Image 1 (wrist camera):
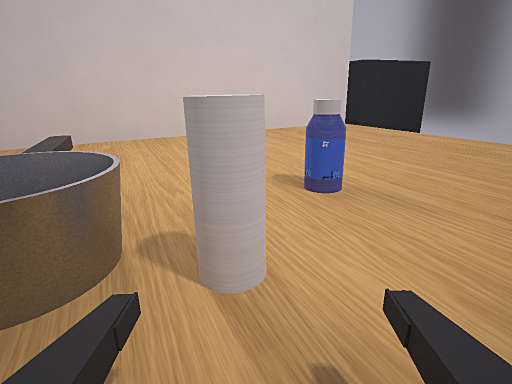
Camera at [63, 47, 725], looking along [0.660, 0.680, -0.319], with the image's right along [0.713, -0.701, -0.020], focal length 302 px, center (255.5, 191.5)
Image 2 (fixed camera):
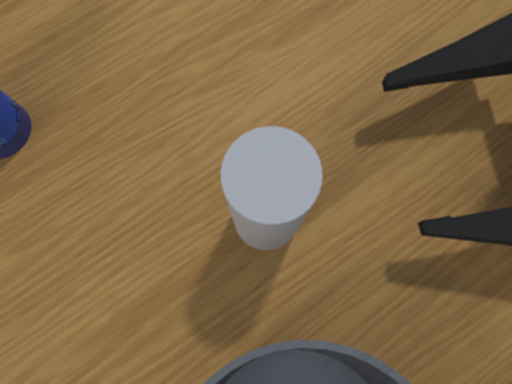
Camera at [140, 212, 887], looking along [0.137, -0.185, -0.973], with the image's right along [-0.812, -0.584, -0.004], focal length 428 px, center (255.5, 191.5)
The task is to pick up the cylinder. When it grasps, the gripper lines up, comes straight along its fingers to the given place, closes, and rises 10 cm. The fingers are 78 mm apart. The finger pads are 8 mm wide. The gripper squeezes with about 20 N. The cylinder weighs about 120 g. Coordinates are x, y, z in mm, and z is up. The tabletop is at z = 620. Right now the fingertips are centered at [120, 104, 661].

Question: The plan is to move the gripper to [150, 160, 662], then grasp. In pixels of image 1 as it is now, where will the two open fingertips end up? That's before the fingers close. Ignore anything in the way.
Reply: [148, 222] and [300, 219]

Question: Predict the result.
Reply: It slips out as the fingers close.
